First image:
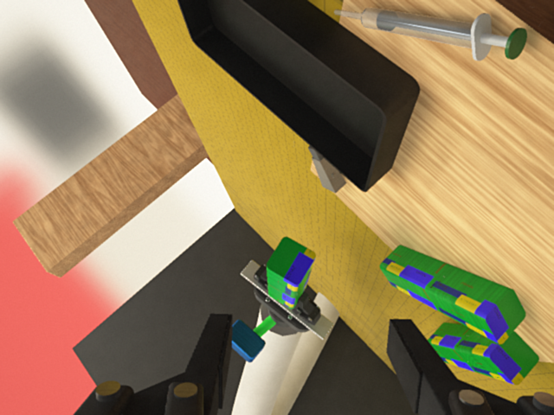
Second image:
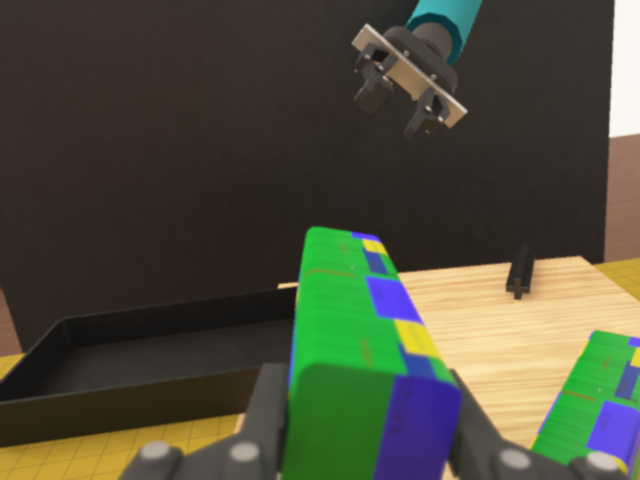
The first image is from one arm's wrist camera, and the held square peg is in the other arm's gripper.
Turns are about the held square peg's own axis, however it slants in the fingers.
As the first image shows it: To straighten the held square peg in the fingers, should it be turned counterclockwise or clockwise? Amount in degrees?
7 deg clockwise
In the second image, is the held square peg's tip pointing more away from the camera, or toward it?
Away
